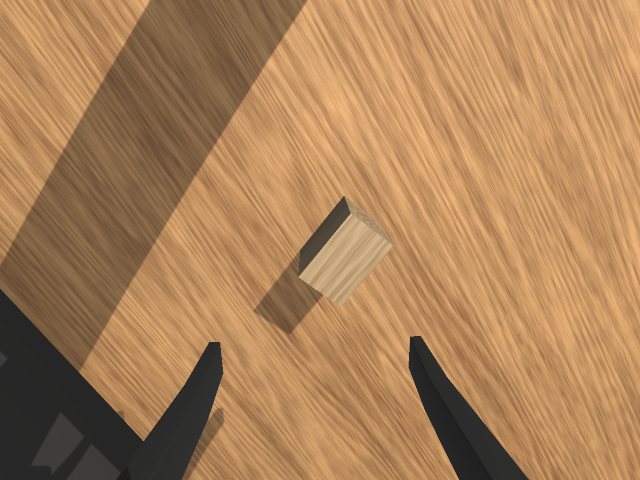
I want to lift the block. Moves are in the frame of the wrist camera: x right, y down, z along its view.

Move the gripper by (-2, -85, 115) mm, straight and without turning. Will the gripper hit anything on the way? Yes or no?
No

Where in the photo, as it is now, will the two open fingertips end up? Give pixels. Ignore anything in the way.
(262, 174) and (368, 172)

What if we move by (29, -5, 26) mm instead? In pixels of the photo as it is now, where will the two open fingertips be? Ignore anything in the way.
(304, 329) and (463, 324)

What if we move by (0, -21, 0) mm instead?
(221, 300) and (409, 295)

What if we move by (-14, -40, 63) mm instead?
(224, 244) and (356, 241)

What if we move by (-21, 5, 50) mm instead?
(203, 337) and (343, 333)
